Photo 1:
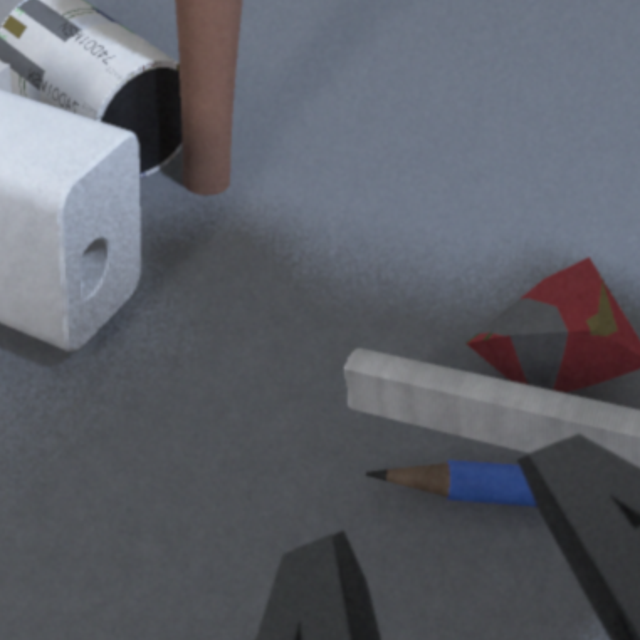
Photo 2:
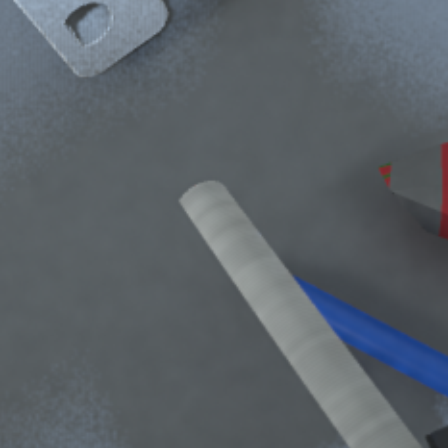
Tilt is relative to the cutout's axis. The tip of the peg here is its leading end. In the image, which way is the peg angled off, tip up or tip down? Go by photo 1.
Tip down
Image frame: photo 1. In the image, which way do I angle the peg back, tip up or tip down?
Tip up
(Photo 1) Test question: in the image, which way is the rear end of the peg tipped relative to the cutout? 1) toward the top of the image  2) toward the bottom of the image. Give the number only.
1
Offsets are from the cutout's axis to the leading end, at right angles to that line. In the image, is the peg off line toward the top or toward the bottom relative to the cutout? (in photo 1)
Toward the bottom
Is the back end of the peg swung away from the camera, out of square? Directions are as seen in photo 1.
No
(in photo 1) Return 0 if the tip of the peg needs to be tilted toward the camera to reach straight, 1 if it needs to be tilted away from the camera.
0
